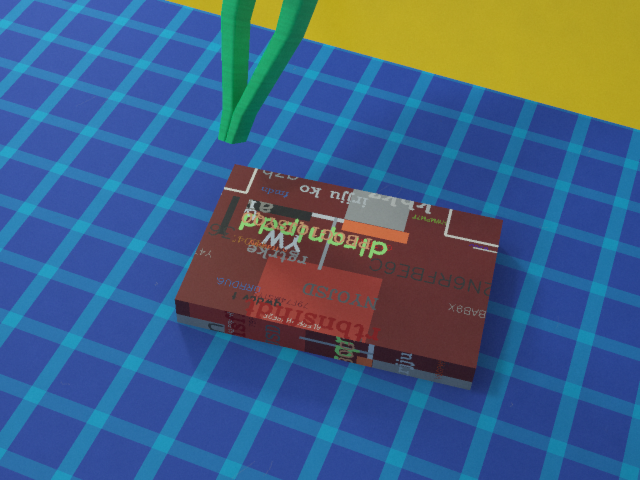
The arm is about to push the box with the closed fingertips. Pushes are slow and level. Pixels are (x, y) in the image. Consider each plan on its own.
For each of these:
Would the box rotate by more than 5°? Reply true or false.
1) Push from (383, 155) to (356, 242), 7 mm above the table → false
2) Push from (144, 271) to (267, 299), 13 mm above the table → true
